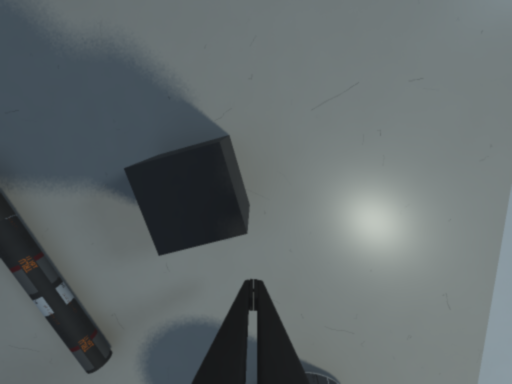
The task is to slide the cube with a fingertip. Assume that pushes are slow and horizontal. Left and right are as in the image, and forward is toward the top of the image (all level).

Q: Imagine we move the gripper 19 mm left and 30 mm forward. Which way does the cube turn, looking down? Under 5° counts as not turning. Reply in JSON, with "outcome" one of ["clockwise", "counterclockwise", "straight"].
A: {"outcome": "straight"}

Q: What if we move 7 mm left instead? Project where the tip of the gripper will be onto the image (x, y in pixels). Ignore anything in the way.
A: (238, 284)

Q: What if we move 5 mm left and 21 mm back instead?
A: (243, 322)

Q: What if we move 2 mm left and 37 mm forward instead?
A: (249, 209)

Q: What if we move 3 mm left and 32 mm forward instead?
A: (246, 220)
